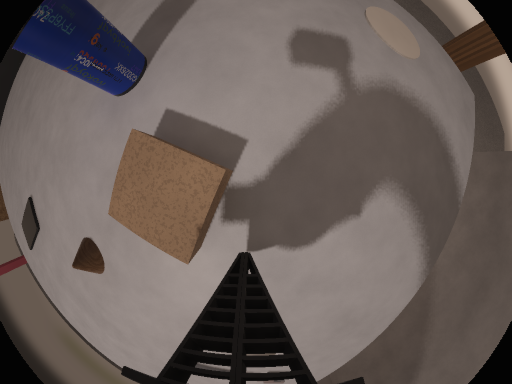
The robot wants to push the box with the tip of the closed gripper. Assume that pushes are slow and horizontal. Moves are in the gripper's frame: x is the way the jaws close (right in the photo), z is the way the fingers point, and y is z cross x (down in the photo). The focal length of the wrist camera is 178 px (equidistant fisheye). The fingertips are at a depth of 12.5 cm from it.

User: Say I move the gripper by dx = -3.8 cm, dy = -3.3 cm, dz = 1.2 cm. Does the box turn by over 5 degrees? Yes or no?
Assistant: No

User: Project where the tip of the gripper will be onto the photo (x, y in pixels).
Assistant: (190, 213)
